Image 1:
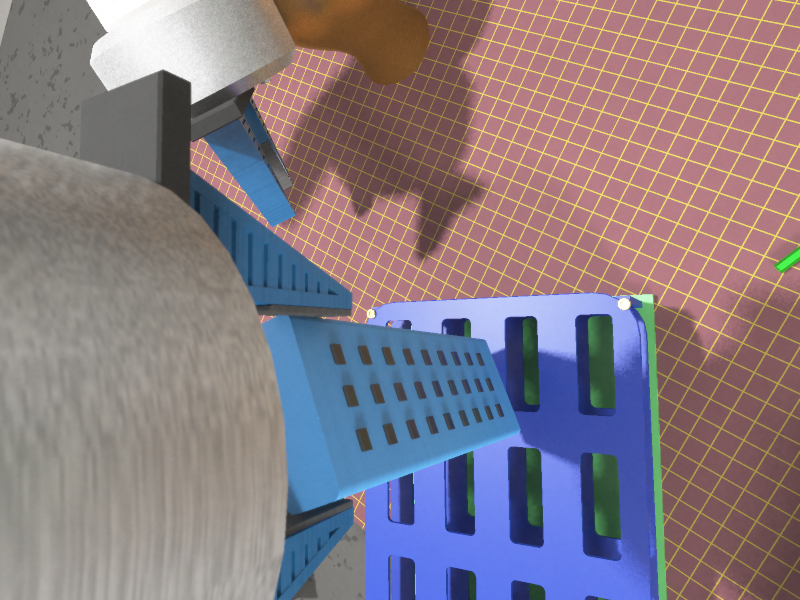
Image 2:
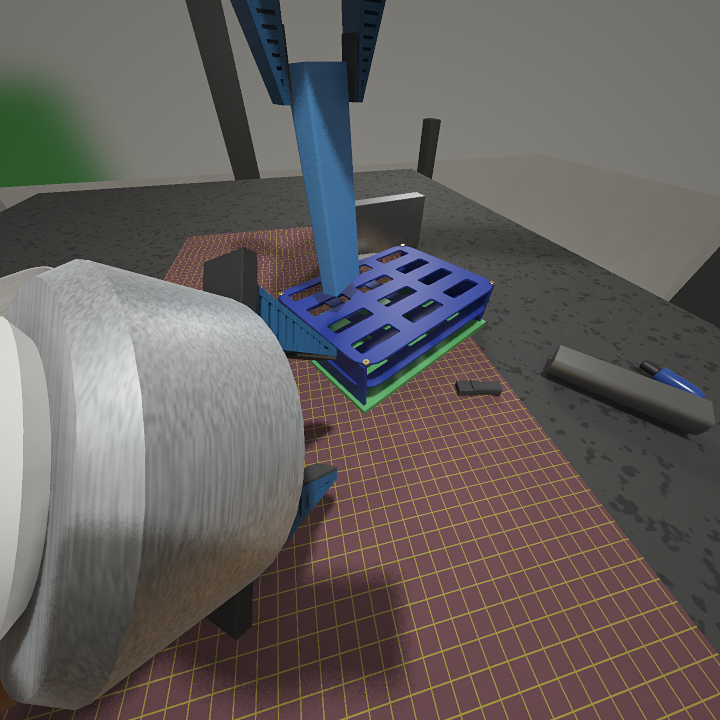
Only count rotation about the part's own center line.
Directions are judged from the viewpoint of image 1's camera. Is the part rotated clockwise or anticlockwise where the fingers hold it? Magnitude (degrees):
22° anticlockwise
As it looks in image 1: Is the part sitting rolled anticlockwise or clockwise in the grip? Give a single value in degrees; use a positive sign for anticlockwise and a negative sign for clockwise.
22
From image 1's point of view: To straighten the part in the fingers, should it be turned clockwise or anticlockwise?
Clockwise
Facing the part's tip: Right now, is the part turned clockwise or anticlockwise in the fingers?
Clockwise
